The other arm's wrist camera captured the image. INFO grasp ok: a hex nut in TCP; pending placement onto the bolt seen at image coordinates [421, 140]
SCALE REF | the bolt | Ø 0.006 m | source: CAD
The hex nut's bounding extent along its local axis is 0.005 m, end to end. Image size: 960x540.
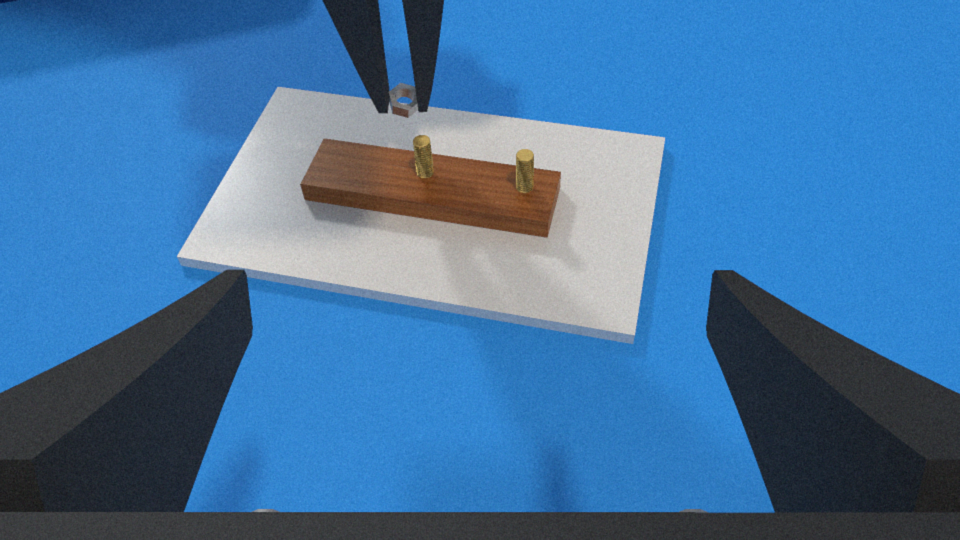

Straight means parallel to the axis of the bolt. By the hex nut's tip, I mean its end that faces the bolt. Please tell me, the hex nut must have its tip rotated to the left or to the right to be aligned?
To the right.
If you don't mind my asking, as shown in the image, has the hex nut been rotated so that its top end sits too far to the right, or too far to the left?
Its top end sits 6° too far to the right.
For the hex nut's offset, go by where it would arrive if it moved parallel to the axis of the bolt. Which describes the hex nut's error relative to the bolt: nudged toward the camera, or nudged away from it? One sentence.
It's nudged away from the camera.
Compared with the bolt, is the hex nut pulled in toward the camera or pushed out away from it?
Pushed out
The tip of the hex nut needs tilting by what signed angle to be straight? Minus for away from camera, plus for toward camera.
+18°
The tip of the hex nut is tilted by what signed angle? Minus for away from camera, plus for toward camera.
-18°
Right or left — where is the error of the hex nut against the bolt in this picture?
Left
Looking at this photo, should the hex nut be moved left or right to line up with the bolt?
It should be moved right.
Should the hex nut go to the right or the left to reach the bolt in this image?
The right
